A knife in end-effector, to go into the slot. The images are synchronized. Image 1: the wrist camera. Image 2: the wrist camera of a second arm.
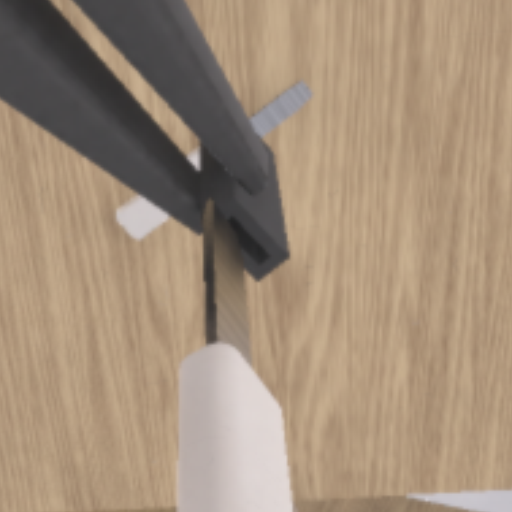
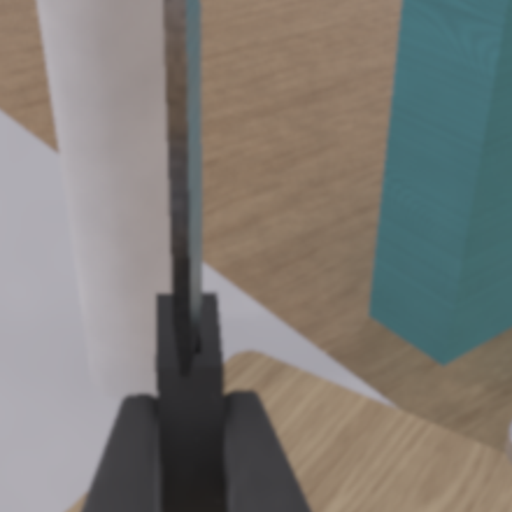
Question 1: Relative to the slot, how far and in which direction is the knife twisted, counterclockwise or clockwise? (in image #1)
It's twisted 9° clockwise.

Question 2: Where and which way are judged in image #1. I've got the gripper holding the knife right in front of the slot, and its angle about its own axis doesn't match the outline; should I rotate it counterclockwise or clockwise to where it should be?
Rotate it 9° counterclockwise.

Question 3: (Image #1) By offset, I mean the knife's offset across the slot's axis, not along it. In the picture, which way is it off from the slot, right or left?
left

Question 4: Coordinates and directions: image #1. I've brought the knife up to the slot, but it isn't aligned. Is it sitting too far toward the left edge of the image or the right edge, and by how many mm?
The left edge, 4 mm

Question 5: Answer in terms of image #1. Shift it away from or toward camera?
Away

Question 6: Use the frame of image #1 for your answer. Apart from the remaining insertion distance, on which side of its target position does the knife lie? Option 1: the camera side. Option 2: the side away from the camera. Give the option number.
1
